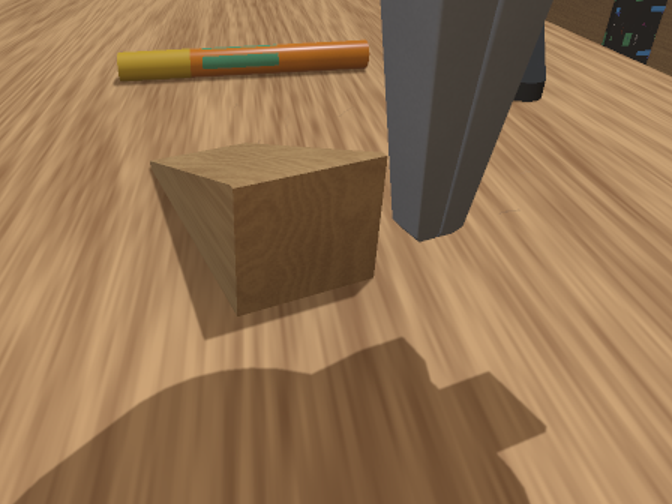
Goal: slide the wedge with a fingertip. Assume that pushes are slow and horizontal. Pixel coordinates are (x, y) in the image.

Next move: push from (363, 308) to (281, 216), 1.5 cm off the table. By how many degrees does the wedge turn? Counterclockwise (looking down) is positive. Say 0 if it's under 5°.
0
